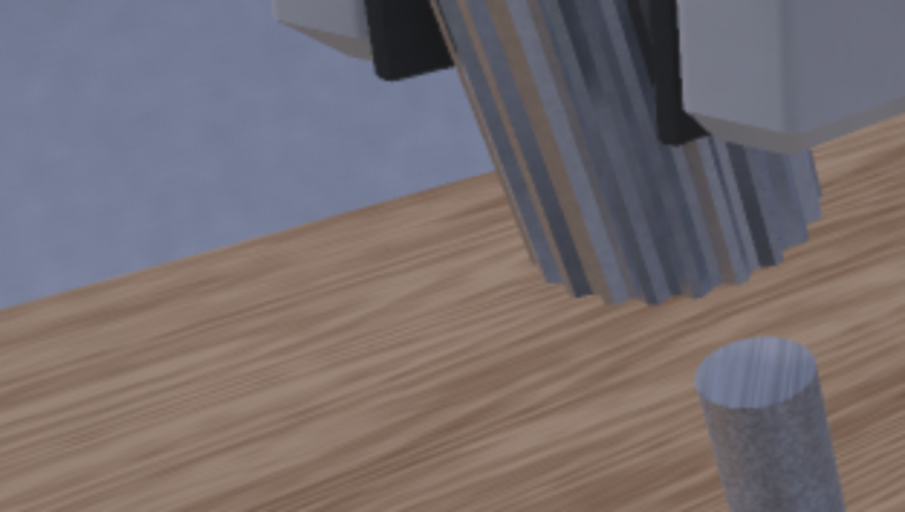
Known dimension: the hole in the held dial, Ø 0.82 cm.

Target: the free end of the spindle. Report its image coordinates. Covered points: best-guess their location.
(755, 371)
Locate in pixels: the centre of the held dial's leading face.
(677, 221)
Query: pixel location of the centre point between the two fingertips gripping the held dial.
(629, 81)
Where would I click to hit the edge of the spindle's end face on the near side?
(764, 406)
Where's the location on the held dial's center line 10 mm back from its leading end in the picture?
(629, 67)
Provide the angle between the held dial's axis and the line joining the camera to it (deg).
60.7
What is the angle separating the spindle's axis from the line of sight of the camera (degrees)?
55.5
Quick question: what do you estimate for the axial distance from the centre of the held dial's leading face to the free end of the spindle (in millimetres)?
11.5
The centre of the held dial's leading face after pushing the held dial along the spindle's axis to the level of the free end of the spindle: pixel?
(716, 376)
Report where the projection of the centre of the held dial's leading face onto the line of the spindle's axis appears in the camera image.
(719, 217)
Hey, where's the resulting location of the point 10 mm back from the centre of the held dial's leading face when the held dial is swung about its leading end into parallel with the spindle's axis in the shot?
(638, 66)
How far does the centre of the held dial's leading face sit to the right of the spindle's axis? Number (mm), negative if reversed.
-2.5
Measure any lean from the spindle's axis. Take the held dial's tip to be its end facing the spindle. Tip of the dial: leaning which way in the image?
Right
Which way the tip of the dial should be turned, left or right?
It should be turned to the left.
